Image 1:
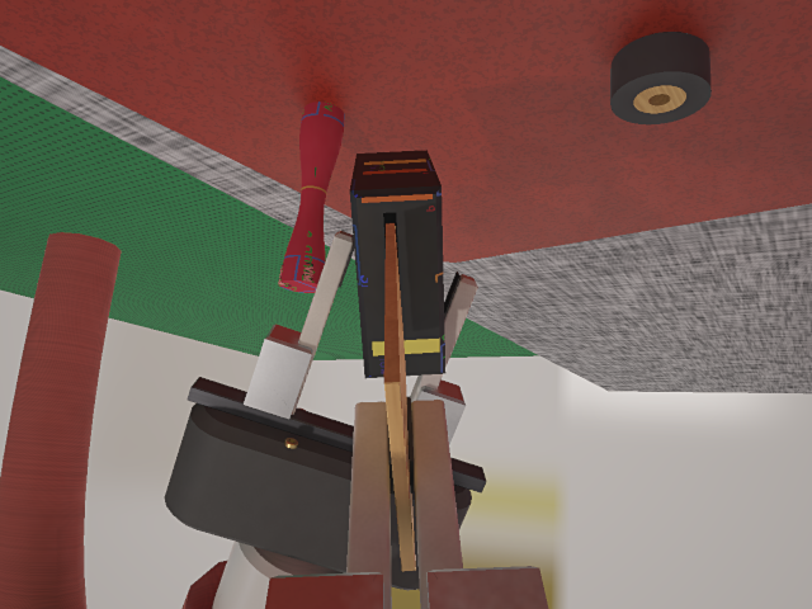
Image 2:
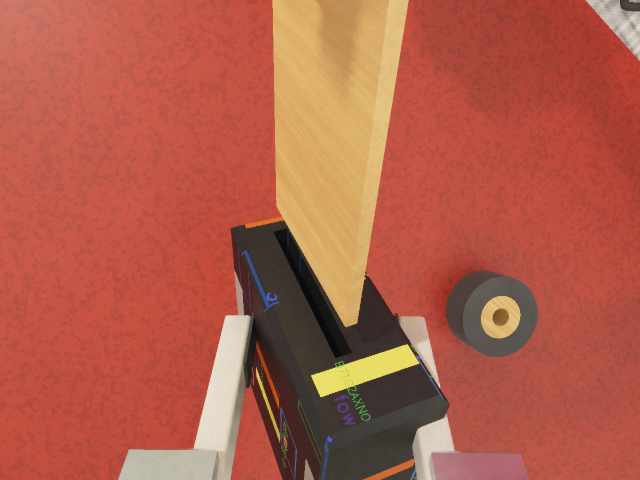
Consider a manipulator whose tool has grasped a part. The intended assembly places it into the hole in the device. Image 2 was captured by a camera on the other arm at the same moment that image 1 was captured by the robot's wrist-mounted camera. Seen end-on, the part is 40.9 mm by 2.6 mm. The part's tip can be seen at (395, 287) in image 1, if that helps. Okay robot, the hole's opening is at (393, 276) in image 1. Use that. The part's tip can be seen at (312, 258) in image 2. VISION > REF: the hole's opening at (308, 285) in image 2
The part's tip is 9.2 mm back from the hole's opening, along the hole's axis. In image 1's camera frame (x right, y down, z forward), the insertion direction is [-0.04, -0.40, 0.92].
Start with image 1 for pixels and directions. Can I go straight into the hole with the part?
Yes. It's lined up and straight, so guide it straight in.
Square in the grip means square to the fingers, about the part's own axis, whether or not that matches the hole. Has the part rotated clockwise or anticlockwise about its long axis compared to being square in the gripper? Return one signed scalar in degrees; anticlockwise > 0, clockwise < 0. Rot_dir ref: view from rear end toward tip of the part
3
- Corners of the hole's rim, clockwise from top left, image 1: (383, 212), (396, 212), (402, 334), (390, 335)
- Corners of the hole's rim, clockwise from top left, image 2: (273, 231), (287, 228), (352, 352), (335, 358)
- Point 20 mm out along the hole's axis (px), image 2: (312, 223)
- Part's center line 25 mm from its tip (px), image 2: (316, 168)
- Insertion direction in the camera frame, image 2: [-0.06, 0.73, 0.68]
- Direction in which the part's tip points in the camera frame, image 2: [-0.05, 0.73, 0.68]
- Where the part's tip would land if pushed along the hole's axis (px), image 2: (310, 285)
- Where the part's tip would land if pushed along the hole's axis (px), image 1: (394, 276)
